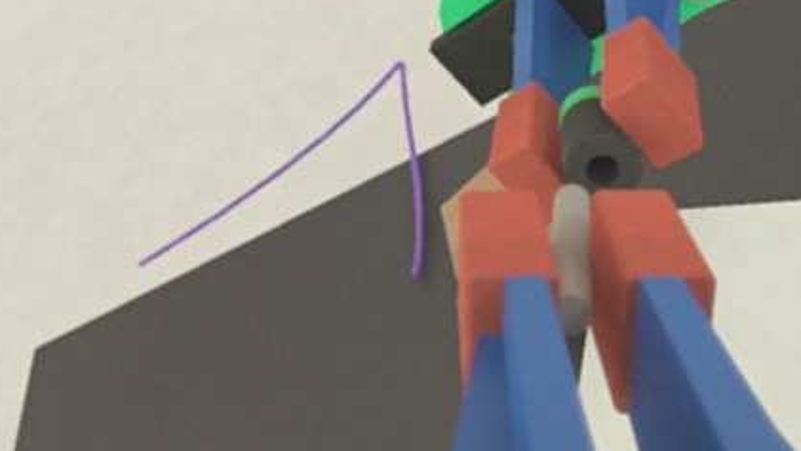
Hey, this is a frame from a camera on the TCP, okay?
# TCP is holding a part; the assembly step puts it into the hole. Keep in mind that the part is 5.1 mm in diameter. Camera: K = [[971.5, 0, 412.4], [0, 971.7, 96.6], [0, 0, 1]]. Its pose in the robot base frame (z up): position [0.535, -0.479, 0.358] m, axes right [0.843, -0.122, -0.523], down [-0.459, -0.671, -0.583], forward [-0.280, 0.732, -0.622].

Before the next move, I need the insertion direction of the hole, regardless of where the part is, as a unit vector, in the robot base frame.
[0.00, 0.91, -0.41]
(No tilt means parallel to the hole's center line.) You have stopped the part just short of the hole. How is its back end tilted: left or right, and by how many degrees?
Left, 3°
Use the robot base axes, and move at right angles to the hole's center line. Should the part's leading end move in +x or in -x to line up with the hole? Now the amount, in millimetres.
+x, 1.6 mm
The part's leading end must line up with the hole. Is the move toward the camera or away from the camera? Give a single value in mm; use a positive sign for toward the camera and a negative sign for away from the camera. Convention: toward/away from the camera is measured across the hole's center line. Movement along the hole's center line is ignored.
-9.6
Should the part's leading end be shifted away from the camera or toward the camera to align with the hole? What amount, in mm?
Away, 9.6 mm
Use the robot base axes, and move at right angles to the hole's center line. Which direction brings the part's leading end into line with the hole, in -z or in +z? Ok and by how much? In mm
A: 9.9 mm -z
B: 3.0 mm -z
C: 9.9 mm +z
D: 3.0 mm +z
A
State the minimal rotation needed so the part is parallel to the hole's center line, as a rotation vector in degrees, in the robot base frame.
[6, 0, 0]
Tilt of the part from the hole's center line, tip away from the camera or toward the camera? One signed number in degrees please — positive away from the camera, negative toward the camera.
6
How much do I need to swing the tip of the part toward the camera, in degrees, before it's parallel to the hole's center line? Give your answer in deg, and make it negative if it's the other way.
6
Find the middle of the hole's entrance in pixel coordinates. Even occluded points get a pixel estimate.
[602, 170]
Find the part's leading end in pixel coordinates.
[572, 201]
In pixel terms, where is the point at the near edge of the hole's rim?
[600, 154]
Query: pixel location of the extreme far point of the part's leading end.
[574, 217]
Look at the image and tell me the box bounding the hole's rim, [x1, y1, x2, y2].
[585, 154, 620, 185]
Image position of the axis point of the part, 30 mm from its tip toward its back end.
[569, 299]
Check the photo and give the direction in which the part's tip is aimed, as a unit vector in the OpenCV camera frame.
[0.17, -0.28, 0.94]
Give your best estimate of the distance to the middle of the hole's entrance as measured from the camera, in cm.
17.4 cm
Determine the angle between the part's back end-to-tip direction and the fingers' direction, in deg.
9 degrees
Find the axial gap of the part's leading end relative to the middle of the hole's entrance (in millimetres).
27.9 mm
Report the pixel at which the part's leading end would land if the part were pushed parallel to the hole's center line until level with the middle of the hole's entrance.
[564, 124]
